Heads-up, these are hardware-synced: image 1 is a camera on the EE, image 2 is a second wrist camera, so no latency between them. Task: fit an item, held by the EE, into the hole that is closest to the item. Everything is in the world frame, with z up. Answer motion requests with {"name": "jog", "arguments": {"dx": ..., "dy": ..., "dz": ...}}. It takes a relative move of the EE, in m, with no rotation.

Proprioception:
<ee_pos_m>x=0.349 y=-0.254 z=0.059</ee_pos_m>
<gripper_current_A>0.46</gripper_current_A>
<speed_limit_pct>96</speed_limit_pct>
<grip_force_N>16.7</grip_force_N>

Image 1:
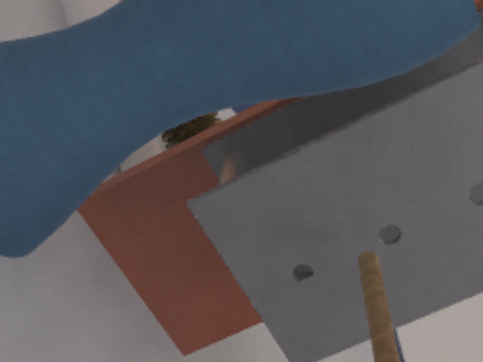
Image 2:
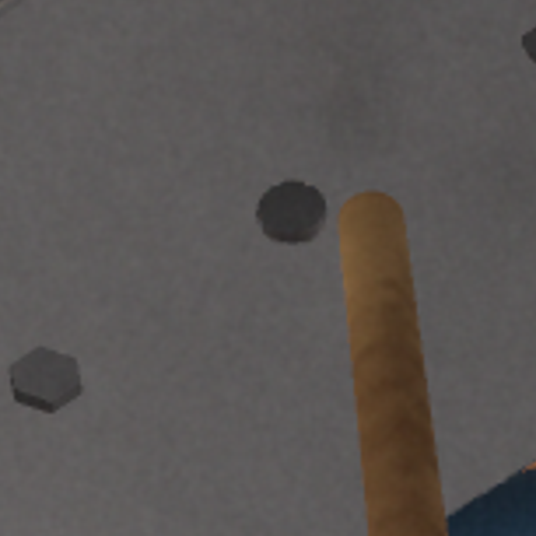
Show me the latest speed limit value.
96%
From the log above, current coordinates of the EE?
x=0.349 y=-0.254 z=0.059
